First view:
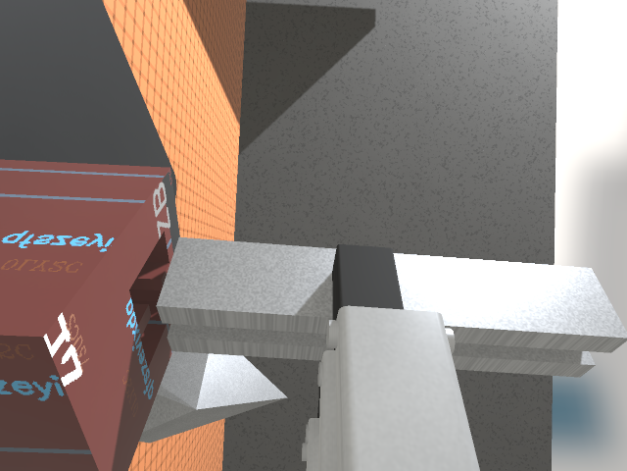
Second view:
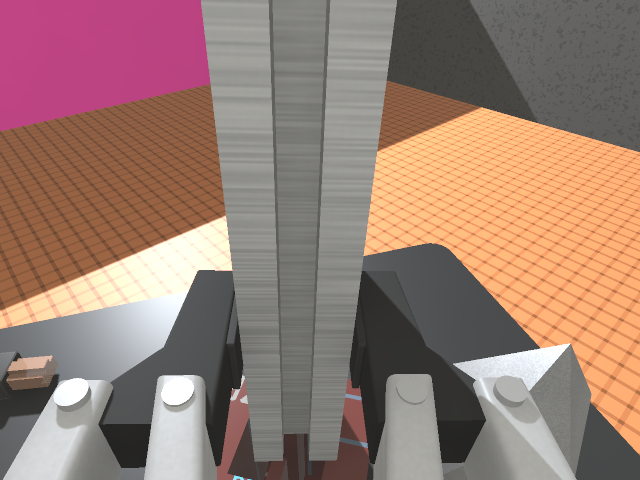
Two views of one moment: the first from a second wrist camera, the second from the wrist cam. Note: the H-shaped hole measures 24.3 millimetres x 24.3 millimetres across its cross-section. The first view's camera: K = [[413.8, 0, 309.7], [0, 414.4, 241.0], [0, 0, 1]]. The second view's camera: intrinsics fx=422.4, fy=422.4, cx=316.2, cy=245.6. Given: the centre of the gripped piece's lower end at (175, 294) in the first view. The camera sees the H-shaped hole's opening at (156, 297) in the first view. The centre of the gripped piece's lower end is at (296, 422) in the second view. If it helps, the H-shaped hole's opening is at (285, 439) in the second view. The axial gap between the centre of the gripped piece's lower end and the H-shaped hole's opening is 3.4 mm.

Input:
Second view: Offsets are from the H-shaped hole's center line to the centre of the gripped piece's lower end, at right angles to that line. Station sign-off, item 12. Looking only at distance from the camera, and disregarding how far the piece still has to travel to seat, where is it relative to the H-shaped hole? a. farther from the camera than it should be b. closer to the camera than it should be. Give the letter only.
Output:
a
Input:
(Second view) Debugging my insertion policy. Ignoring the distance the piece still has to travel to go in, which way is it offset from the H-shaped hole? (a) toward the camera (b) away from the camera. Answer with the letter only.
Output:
b
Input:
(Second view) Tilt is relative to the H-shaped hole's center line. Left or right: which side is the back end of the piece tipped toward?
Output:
Right
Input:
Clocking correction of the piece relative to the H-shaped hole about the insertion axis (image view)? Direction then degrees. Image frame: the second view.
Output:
CW 15 deg
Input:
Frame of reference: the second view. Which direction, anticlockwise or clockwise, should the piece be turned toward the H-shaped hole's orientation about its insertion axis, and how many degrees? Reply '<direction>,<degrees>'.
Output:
clockwise,15
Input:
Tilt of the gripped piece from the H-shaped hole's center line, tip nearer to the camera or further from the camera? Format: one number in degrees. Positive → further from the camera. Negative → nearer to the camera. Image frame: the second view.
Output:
1
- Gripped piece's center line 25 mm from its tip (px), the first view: (270, 301)
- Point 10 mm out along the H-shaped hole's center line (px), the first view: (196, 298)
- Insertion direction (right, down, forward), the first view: [-1.00, -0.04, -0.02]
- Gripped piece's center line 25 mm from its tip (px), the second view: (296, 367)
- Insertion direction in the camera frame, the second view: [0.00, 0.80, 0.60]
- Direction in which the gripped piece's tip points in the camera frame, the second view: [-0.03, 0.79, 0.61]
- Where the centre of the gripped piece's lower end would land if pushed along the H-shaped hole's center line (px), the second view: (296, 428)
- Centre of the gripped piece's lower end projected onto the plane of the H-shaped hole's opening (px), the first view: (162, 294)
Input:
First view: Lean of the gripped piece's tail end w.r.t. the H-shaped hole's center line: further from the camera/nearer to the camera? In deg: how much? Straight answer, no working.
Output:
1° further
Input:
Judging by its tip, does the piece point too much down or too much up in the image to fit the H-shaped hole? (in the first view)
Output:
up
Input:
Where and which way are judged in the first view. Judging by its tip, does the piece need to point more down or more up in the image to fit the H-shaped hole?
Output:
down
